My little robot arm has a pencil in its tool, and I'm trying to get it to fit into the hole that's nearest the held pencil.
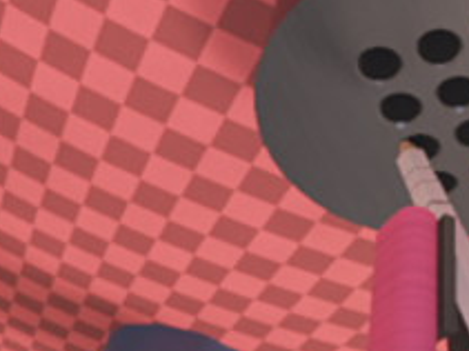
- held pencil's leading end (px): [402, 140]
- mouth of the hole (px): [400, 110]
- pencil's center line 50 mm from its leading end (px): [452, 246]
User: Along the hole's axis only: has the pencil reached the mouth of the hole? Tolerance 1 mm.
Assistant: no
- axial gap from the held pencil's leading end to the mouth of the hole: 12.8 mm
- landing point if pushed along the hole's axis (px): [401, 107]
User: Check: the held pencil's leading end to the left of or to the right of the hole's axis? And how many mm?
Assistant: right, 0.4 mm
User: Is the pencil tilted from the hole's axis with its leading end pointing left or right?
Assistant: left
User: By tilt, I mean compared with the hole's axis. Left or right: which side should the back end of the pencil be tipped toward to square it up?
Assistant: Left
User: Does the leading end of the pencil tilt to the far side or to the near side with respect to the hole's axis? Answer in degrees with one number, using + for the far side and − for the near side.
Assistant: 18
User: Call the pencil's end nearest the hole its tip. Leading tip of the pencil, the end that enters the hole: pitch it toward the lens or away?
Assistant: Toward the lens
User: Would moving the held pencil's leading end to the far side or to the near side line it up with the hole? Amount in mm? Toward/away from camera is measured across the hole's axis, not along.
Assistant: far side, 0.8 mm
